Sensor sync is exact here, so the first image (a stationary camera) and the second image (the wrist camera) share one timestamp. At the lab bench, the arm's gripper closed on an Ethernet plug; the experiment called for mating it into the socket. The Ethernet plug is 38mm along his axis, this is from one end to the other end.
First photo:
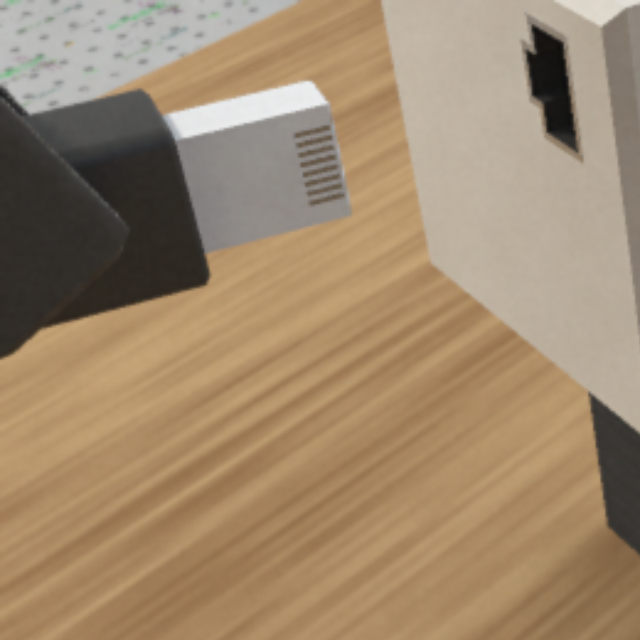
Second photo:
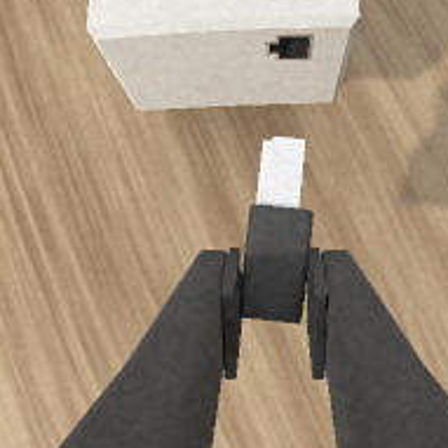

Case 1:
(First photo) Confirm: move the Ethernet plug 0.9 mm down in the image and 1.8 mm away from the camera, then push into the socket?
Not yet. That move goes the wrong way. Tilt the Ethernet plug's back end 3.2° down in the image and 7.4° towards the camera, pivoting on its tip. Move the Ethernet plug 0.9 mm down in the image and 1.8 mm towards the camera. Then push it straight in.
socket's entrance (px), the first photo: [555, 88]
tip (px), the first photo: [332, 147]
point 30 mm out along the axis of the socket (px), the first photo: [278, 175]
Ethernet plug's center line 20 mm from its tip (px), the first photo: [126, 199]
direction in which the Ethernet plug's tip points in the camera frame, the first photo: [0.90, -0.31, 0.31]
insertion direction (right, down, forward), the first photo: [0.83, -0.38, 0.41]
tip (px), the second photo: [289, 145]
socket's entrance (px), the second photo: [294, 47]
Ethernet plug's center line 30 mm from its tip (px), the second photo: [274, 283]
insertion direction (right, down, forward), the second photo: [-0.03, -0.99, 0.10]
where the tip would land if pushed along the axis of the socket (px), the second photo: [285, 47]
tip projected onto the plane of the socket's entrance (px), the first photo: [545, 81]
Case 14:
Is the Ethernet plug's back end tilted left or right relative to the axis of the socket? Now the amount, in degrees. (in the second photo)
left, 8.0°
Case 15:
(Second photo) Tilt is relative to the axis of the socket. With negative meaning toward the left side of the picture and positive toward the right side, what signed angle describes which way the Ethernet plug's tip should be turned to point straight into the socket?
-8.0°
